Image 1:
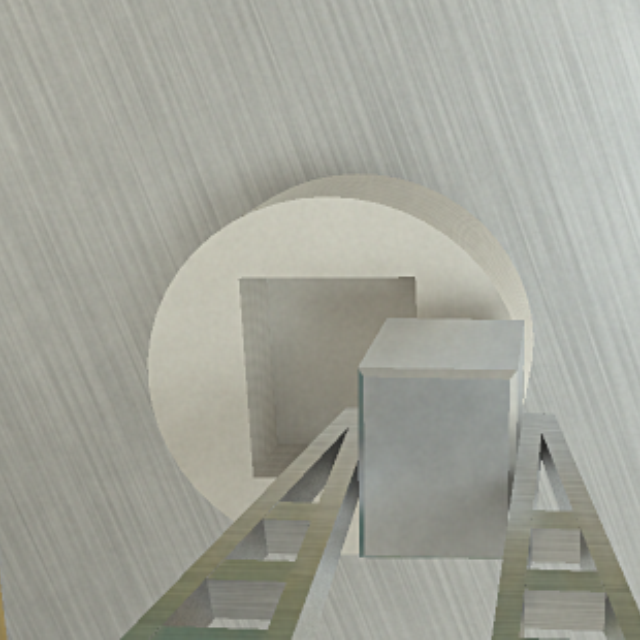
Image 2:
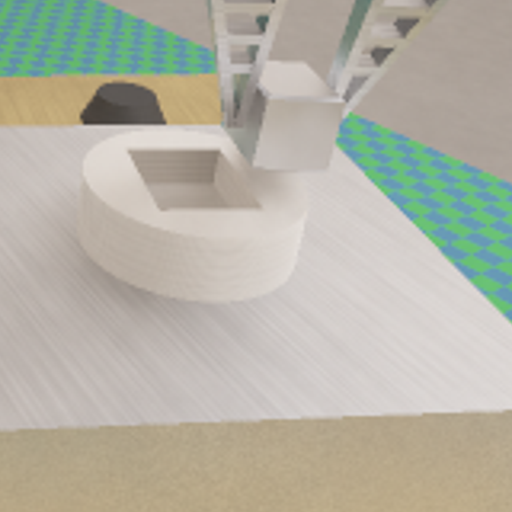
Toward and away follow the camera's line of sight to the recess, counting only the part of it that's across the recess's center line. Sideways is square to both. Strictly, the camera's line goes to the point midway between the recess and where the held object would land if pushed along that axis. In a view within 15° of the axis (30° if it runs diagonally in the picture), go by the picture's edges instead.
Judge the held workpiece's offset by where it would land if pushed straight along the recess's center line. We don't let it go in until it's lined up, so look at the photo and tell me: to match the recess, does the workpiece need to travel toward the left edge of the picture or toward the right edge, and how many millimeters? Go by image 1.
Toward the left edge, 18 mm
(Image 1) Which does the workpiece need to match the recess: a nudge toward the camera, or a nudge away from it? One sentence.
It needs a nudge away from the camera.
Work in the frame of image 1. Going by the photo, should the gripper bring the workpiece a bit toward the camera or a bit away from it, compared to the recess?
A bit away from the camera, 10 mm.
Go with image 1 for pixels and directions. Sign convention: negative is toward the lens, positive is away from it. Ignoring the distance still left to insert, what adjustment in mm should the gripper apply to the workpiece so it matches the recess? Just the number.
10
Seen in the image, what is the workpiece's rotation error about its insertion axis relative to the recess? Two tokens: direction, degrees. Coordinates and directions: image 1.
clockwise 2.2
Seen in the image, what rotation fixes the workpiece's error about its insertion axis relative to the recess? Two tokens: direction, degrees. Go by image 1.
anticlockwise 2.2
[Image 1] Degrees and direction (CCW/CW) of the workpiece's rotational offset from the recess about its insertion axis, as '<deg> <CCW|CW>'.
2.2 CW
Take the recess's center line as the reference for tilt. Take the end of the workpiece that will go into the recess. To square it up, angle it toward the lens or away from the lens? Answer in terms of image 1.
Toward the lens
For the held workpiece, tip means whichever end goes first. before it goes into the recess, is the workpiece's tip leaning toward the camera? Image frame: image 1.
no
